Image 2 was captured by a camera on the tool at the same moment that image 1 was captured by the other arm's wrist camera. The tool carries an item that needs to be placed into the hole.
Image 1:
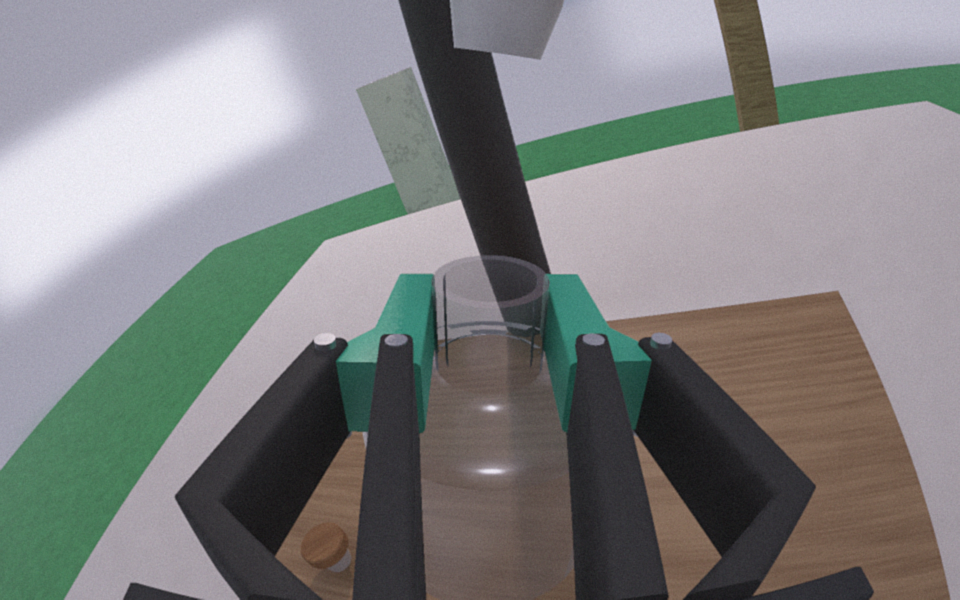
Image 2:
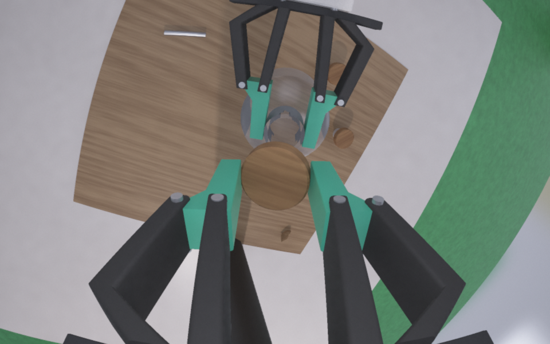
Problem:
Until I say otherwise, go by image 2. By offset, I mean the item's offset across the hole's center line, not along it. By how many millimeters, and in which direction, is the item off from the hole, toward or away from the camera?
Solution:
4.1 mm toward the camera

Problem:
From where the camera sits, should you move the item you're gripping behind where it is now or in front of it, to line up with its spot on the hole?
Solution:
Behind

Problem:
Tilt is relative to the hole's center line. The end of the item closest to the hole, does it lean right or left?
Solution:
It leans right.

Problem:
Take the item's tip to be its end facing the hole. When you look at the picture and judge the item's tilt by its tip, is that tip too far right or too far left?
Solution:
The tip is too far right.
